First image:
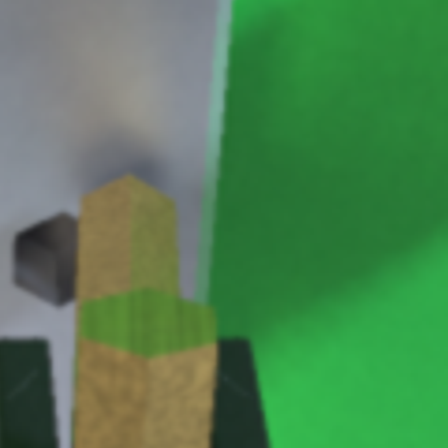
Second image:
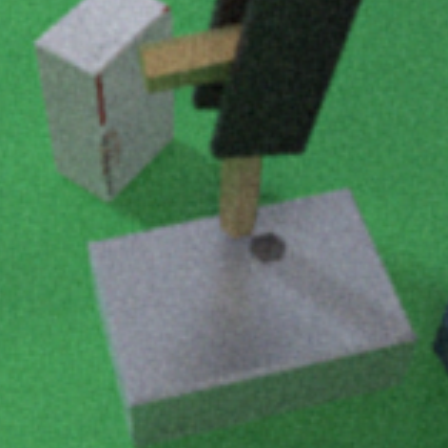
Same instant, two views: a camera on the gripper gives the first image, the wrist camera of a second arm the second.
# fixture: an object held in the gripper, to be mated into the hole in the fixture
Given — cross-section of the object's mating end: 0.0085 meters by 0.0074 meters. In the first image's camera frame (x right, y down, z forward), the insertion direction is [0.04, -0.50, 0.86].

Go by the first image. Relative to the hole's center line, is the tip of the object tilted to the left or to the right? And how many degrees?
Right, 3 degrees
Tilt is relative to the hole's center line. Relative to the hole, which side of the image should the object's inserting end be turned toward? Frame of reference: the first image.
Left
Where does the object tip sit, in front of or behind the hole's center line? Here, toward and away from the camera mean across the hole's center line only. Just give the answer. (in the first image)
In front
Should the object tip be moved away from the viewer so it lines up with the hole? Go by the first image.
Yes
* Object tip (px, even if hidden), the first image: [126, 221]
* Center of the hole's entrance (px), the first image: [60, 260]
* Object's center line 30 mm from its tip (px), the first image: [127, 409]
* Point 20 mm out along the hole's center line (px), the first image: [69, 382]
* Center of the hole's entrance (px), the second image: [268, 247]
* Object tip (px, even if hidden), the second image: [237, 224]
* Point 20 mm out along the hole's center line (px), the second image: [274, 189]
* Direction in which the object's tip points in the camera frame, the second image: [0.02, 0.50, 0.86]
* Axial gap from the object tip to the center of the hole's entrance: 4.3 mm
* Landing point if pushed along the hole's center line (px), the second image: [237, 236]
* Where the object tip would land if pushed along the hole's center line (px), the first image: [123, 197]
